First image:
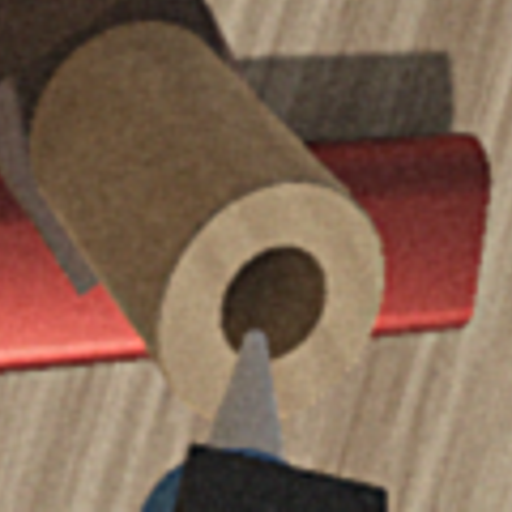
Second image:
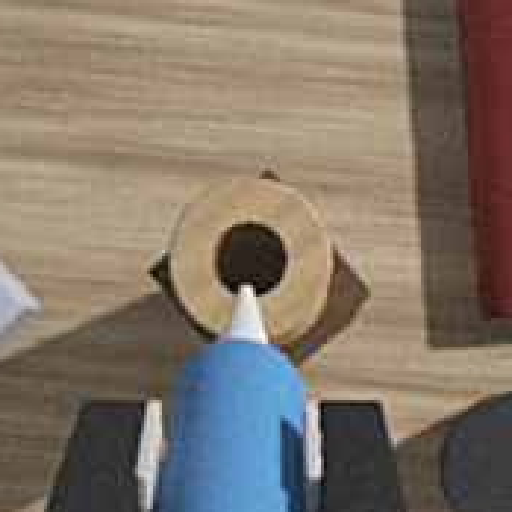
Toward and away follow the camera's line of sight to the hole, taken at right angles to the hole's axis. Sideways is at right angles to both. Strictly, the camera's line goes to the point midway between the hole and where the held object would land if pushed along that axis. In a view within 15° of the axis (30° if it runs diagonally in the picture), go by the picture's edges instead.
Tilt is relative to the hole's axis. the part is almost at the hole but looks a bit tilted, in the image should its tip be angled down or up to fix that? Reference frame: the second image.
its tip should be angled down.
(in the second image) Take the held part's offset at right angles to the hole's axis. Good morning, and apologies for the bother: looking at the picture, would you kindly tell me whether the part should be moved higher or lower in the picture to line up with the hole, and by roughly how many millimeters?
Higher, by 5.4 mm
